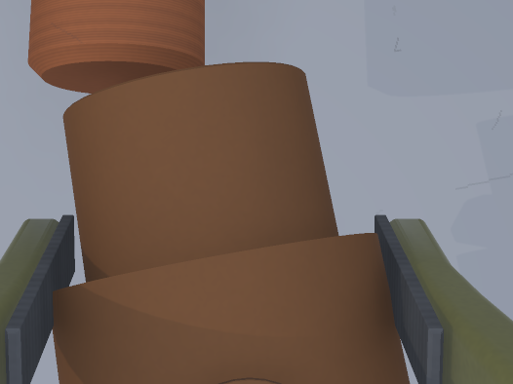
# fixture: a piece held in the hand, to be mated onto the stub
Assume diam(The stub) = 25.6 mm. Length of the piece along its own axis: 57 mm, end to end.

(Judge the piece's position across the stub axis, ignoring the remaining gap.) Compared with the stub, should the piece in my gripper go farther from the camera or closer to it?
It should go farther from the camera.
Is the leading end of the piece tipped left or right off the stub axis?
Left
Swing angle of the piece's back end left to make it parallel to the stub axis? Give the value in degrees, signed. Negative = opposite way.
10
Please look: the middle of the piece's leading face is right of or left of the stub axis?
Right
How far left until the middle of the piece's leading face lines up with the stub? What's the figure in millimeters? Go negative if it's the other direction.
10
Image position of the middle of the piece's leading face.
(185, 96)
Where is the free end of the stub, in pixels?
(116, 79)
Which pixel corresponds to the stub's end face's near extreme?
(114, 61)
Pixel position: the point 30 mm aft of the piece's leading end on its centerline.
(224, 325)
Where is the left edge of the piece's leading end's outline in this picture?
(63, 116)
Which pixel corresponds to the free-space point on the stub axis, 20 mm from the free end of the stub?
(112, 218)
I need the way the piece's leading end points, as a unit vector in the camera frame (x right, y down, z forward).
[-0.18, -0.95, 0.26]
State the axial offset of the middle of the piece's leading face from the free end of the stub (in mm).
5 mm
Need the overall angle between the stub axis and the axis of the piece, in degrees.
10°
